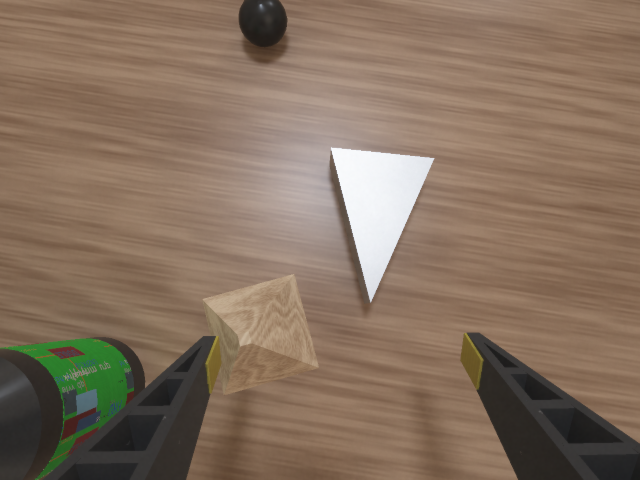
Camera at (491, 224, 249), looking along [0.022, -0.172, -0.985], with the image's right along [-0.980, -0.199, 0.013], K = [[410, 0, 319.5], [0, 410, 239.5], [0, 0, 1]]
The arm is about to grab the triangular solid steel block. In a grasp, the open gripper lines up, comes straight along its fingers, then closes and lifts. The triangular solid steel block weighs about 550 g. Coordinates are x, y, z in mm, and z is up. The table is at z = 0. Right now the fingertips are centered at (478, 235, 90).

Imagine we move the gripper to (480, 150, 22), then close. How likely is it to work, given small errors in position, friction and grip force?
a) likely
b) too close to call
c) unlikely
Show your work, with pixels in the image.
Open fingertips: (279, 188) and (436, 187)
Their height above the table: 22 mm
Way in: clear.
The fingers overlap it by 11 mm from their tips.
Width at the pads: 48 mm
Once gripped, the pads press on it about 20° from head-on.
Weight: about 550 g
Center of mass: (375, 207)
The pads can hold that.
Answer: a
